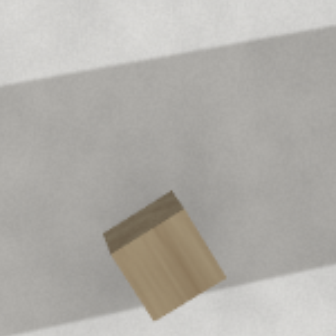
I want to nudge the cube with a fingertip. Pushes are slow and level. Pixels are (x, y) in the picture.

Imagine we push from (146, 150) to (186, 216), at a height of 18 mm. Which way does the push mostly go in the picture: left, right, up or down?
down

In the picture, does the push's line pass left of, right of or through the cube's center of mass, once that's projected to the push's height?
Right of it

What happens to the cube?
It slides, and turns clockwise by about 30° (seen from above).
